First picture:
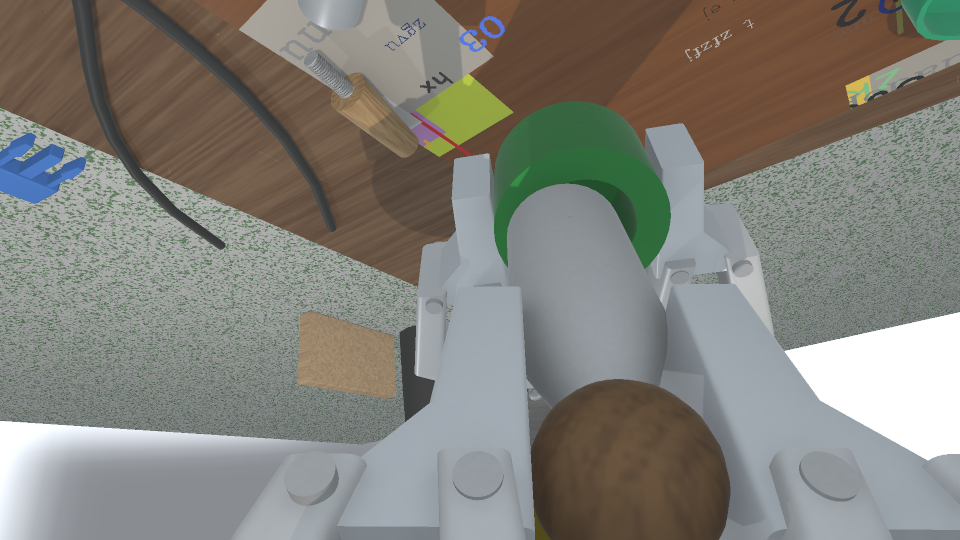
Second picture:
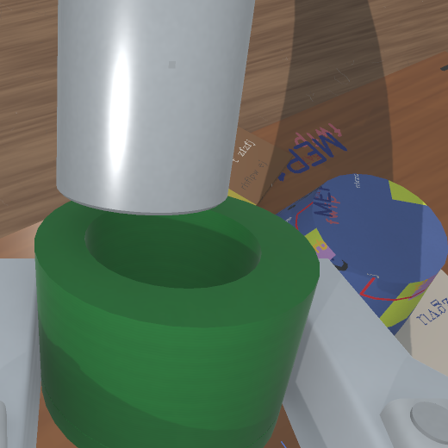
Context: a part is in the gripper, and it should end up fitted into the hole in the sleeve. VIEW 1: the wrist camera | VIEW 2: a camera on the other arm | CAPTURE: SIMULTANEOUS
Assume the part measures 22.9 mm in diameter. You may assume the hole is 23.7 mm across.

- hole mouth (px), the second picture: (170, 238)
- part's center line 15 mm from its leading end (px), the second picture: (148, 74)
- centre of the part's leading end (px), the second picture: (140, 190)
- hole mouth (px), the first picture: (581, 229)

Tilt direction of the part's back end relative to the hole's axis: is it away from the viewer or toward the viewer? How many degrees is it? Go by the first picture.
8° toward

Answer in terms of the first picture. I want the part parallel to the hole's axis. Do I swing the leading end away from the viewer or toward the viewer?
toward
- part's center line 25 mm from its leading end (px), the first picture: (579, 301)
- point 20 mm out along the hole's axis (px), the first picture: (594, 287)
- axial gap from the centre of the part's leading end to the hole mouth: 6 mm
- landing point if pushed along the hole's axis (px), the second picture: (137, 229)
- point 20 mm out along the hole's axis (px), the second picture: (186, 89)
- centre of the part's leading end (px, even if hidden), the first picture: (562, 236)

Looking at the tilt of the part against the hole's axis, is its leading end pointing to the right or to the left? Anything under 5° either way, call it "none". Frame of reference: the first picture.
none

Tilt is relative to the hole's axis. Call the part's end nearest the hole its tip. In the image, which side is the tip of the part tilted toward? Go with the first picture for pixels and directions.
Left
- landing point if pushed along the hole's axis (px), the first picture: (560, 220)

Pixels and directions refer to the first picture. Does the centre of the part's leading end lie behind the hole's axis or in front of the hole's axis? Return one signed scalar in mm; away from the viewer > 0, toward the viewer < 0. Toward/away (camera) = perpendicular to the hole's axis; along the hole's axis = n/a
-3

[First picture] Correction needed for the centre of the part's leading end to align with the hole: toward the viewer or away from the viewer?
away

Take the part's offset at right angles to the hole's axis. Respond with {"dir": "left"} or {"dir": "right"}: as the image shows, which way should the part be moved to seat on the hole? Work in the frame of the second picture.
{"dir": "right"}

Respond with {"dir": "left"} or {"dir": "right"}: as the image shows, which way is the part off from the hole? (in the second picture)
{"dir": "left"}
